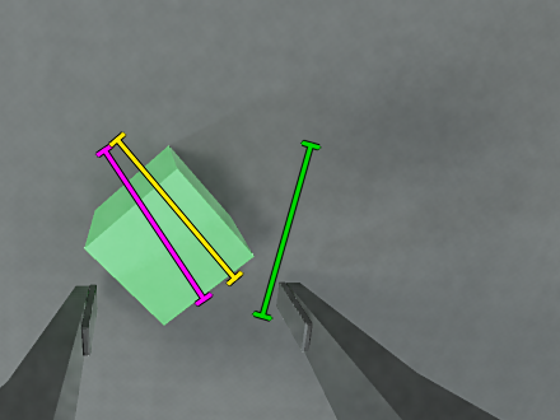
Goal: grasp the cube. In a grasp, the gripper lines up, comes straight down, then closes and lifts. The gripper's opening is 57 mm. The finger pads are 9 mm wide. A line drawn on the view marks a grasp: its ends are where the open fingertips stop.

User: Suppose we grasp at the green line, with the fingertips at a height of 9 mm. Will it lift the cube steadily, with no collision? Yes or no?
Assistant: No
